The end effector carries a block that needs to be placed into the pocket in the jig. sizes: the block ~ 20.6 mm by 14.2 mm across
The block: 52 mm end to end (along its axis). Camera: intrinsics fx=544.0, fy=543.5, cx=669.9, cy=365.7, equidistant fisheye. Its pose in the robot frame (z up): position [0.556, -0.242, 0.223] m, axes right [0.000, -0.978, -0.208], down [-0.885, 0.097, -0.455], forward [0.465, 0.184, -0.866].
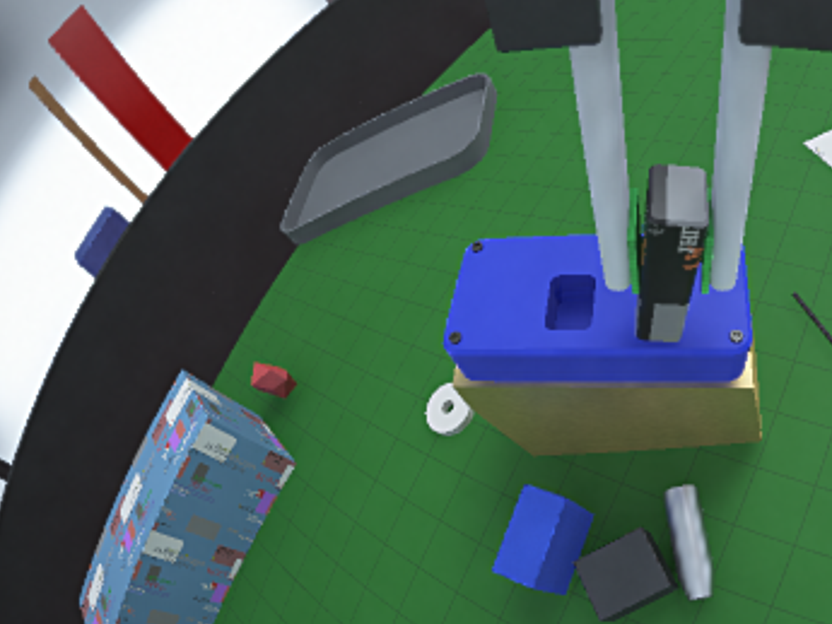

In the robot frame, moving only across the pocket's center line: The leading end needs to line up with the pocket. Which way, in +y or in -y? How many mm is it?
+y, 28.3 mm

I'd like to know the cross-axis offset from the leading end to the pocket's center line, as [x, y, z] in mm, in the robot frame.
[7.6, 28.3, 6.0]

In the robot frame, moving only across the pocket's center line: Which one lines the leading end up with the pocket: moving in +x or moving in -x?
+x

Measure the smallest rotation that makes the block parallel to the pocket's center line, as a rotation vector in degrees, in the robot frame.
[-6, 0, 0]

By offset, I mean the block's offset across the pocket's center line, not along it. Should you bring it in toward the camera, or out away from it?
Out away from it

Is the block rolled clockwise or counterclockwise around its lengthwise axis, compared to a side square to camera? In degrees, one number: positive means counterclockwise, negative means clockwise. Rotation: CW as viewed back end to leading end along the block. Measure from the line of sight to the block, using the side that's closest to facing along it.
7

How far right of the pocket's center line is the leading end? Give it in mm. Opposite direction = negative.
27.1

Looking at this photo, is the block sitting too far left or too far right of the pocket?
It's sitting too far right.

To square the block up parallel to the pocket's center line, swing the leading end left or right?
right

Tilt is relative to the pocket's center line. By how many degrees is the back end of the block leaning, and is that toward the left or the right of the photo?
6°, toward the right.
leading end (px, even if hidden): [658, 314]
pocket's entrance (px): [570, 301]
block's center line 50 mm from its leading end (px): [677, 198]
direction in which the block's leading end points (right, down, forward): [-0.11, 0.47, 0.88]
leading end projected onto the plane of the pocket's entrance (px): [658, 320]
